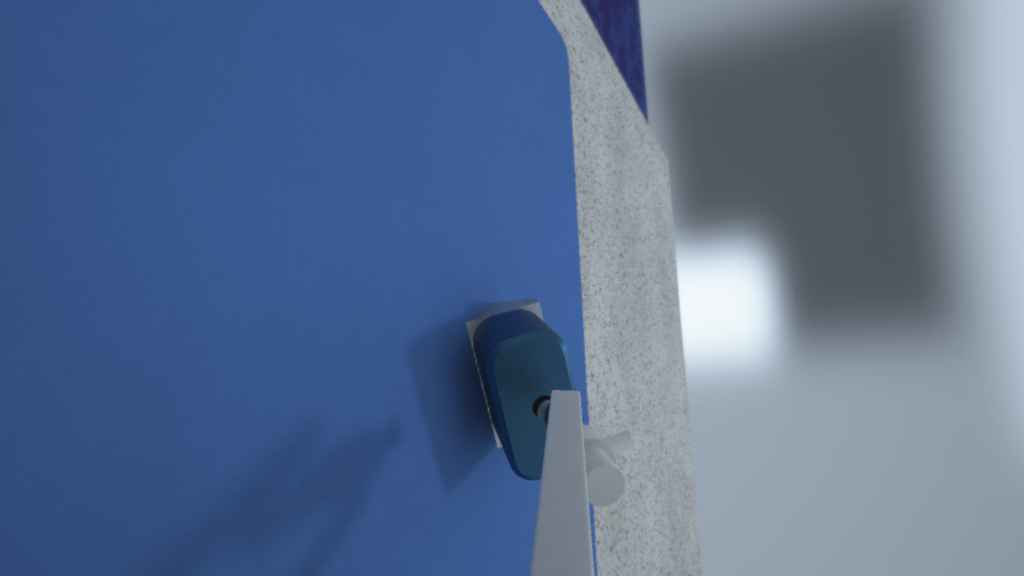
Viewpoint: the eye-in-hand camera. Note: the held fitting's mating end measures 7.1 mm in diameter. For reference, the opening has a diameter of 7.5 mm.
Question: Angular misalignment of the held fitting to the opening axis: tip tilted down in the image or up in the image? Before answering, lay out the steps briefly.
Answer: Tip at [549, 410]
30 mm back along its center line: [580, 453]
If it were straight, that would be at [580, 456]
The difference has a component of 3.4 px up in the image
At about 3.78 px/mm, that's 3.4 / 3.78 = 0.9 mm
Its tail end leans asin(0.9 / 30) = 2° that way, so its tip points down in the image
Final answer: down

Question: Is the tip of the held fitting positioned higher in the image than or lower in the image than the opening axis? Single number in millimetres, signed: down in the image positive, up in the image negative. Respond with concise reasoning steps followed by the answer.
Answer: Tip at [549, 410], opening at [544, 406]
Gap along the axis ≈ 9.9 mm
Pushed straight in, it lands at [540, 398]
Its miss has a component of 8.3 px up in the image
Scale that way ≈ 3.04 px/mm
Offset = 8.3 / 3.04 = 2.7 mm
Final answer: -2.7

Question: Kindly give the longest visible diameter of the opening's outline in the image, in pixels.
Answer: 24 px

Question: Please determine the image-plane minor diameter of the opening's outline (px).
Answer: 22 px

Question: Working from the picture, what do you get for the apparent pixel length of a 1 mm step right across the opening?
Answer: 3.1

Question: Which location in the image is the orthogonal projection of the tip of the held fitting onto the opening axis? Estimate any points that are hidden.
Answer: [552, 419]
